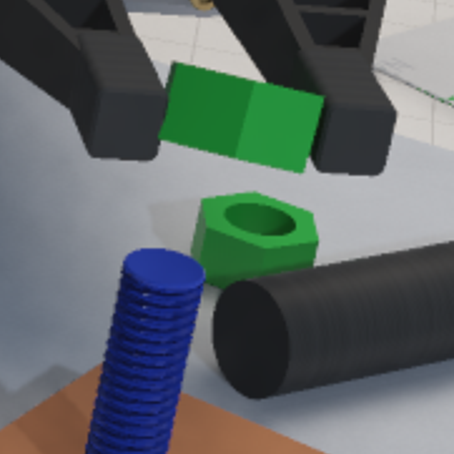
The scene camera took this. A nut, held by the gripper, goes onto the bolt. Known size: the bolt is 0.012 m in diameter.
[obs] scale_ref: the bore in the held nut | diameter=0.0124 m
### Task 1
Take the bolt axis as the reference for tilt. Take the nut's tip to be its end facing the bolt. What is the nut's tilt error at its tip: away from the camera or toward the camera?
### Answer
The tip is off by 22° toward the camera.
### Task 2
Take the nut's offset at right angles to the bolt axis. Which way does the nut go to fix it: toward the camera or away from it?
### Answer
Away from the camera, 15 mm.
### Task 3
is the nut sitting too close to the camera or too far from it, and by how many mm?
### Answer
too close to the camera, 15 mm
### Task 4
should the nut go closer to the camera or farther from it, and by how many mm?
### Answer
farther from the camera, 15 mm
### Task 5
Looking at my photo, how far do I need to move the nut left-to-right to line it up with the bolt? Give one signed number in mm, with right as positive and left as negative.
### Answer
-5 mm
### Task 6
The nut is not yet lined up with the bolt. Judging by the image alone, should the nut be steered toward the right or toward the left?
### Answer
Toward the left
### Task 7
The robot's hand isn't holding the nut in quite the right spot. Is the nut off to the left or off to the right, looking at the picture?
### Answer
It's off to the right.
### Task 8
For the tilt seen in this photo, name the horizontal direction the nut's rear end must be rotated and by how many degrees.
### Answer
Left, 3°
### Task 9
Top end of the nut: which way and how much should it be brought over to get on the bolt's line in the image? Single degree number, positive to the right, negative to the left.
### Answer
-3°
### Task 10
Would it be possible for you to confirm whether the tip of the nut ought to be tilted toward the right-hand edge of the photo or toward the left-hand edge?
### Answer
It ought to be tilted toward the right-hand edge.
